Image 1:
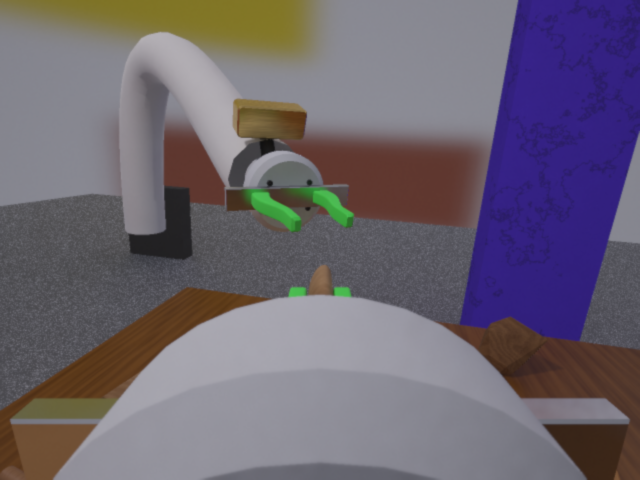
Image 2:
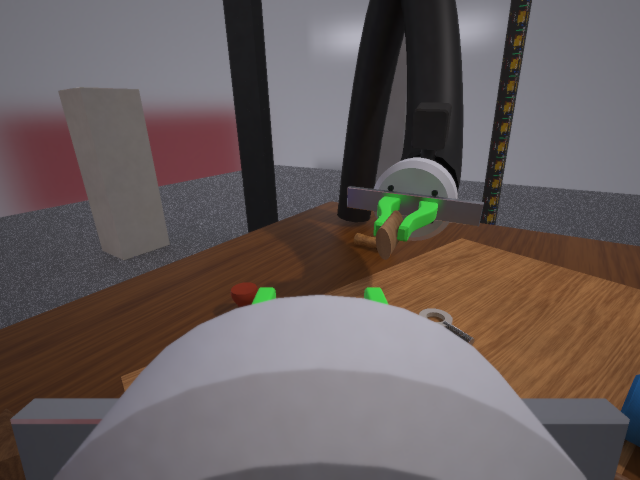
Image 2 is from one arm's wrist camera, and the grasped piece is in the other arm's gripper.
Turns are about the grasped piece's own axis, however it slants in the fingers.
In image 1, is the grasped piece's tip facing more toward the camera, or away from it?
Away
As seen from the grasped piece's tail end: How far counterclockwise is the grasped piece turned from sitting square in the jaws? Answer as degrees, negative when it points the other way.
-12
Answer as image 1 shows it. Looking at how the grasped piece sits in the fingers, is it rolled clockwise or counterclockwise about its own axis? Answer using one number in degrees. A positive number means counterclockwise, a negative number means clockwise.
-12
